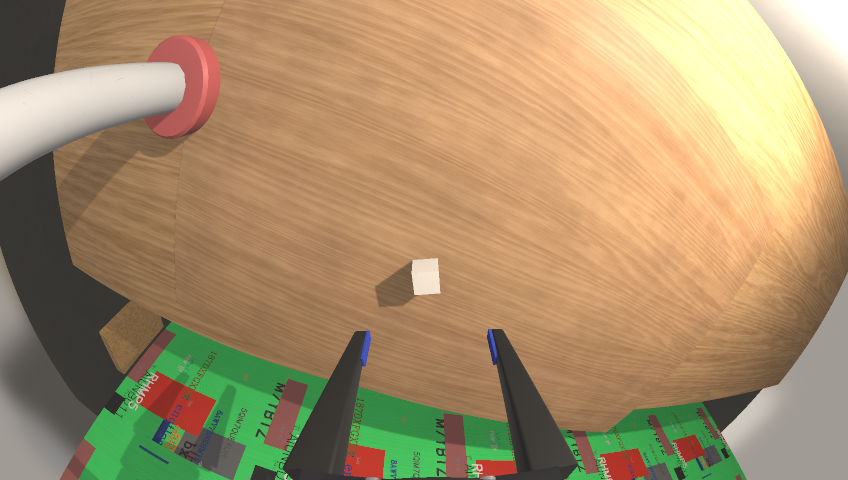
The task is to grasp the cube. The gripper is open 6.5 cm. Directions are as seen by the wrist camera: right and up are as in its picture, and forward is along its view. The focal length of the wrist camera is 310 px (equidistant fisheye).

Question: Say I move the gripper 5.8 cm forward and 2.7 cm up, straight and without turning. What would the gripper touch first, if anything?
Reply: Nothing

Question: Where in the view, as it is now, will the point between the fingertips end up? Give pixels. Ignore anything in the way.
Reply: [428, 274]

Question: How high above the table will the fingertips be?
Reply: 3.5 cm
